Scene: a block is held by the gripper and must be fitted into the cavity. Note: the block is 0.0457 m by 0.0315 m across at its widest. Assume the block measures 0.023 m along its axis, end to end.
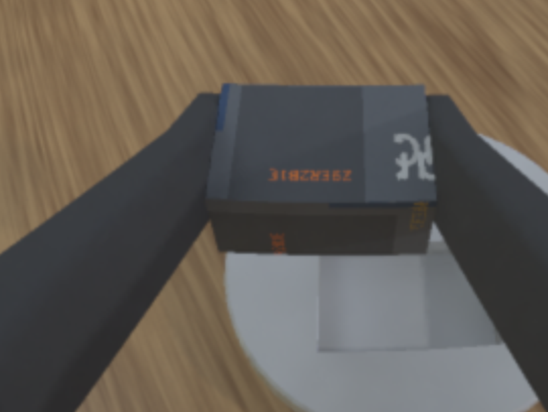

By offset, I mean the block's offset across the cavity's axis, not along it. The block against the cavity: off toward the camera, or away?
away
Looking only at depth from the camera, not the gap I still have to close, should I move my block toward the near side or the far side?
Toward the near side.
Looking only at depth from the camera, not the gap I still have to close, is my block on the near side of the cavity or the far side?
It's on the far side.
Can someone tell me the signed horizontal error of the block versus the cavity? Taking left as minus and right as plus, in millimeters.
-22.8 mm
